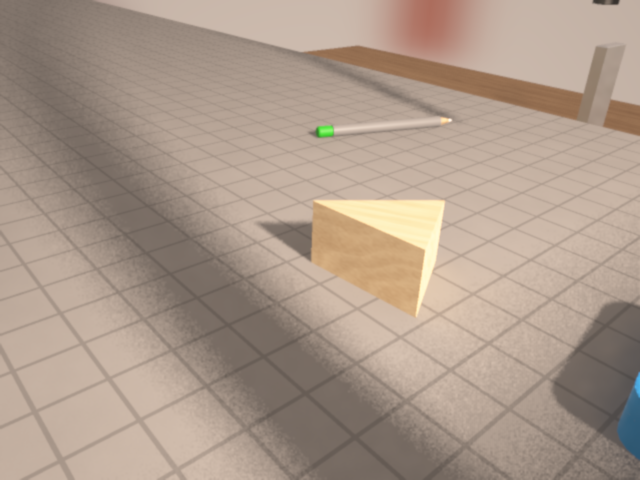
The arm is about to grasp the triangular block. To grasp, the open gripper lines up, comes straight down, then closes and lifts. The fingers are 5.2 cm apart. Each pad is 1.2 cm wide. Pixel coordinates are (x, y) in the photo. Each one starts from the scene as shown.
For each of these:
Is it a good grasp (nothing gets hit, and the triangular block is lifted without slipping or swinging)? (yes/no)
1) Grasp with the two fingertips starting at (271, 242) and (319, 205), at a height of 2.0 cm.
no
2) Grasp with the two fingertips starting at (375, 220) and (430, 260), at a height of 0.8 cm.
no
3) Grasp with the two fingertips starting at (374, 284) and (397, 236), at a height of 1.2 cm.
yes
